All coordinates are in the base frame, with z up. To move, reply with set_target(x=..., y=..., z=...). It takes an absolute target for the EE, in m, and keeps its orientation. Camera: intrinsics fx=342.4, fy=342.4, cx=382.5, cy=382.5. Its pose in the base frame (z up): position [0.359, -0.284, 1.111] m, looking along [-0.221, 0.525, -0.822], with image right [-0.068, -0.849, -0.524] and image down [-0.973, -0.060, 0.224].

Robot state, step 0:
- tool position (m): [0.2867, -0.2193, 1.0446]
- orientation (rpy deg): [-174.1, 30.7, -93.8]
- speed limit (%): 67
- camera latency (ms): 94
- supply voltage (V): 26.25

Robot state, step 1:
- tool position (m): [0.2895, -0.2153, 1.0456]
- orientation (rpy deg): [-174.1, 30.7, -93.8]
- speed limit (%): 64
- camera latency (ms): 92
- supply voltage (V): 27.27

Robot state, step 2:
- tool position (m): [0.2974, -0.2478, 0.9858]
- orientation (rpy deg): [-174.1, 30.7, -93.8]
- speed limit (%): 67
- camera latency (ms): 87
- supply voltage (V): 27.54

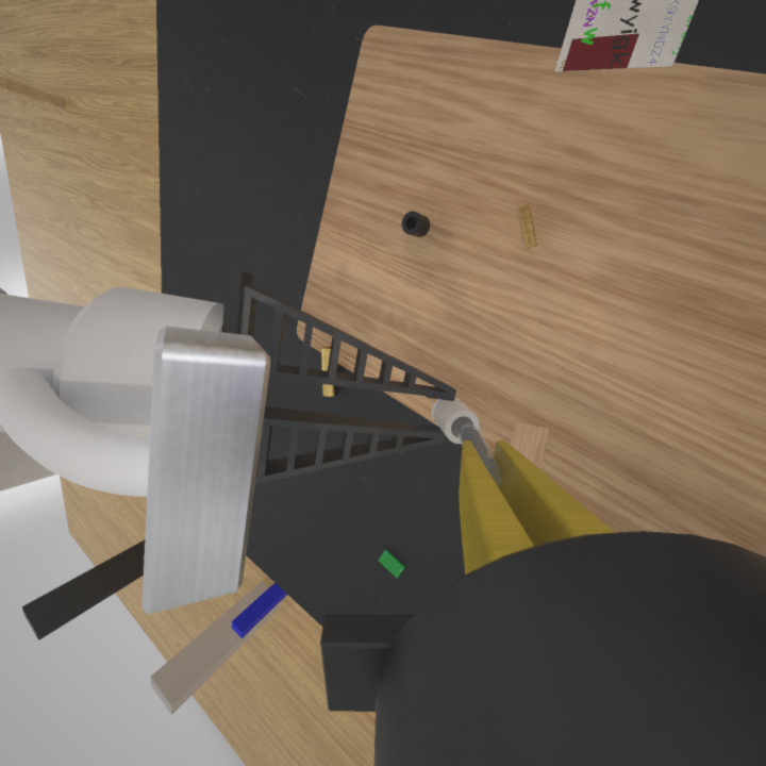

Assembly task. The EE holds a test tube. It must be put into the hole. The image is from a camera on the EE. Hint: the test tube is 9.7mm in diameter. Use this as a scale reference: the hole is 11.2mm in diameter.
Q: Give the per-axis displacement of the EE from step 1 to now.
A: [0.0079, -0.0325, -0.0598]
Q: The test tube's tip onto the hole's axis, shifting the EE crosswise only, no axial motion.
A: set_target(x=0.2968, y=-0.2466, z=0.9867)
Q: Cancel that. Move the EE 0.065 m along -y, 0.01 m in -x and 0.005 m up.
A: set_target(x=0.2874, y=-0.3128, z=0.9908)
